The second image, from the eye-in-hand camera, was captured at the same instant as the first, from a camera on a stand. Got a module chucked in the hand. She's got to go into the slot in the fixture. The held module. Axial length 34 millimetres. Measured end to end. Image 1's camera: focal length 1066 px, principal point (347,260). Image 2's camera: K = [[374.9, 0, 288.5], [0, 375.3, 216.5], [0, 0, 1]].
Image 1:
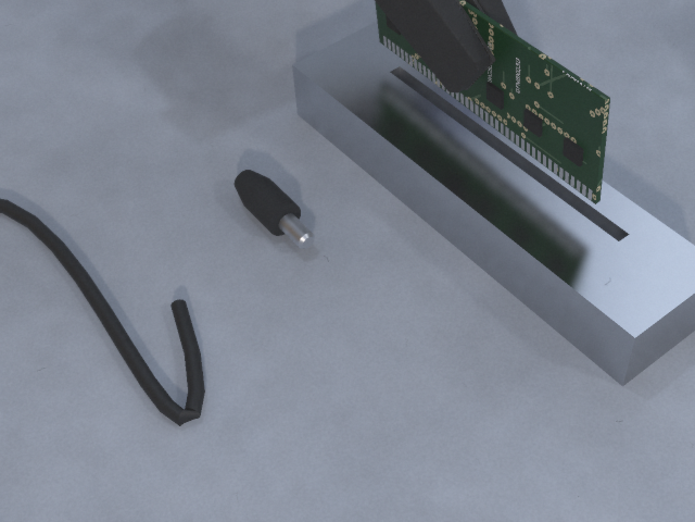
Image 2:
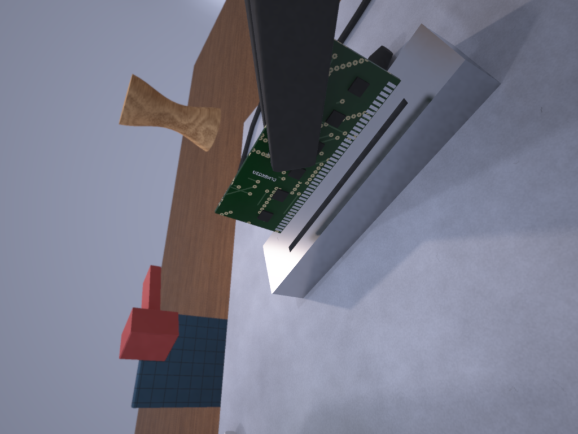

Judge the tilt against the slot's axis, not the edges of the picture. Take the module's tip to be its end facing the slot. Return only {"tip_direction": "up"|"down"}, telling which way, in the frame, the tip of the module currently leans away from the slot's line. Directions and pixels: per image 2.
{"tip_direction": "down"}
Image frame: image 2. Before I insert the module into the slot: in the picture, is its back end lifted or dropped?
Lifted
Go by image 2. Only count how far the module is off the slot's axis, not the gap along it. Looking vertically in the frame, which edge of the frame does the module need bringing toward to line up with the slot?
The bottom edge
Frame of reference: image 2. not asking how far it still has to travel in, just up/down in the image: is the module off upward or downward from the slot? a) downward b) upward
b
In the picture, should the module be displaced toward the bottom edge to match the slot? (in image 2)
Yes
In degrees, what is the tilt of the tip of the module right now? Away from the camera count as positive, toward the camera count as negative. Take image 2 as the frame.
-3°
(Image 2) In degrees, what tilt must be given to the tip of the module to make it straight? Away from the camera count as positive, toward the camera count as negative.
+3°
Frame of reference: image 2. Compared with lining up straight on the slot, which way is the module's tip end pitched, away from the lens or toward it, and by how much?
Toward the lens, 3°
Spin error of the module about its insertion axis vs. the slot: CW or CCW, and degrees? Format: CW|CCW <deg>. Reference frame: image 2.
CW 2
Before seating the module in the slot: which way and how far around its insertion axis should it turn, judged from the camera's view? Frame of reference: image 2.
counterclockwise 2°
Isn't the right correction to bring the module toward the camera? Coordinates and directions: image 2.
No
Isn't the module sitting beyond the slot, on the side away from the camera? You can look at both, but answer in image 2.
No
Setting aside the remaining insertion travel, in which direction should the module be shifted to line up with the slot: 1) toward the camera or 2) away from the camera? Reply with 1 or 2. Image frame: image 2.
2
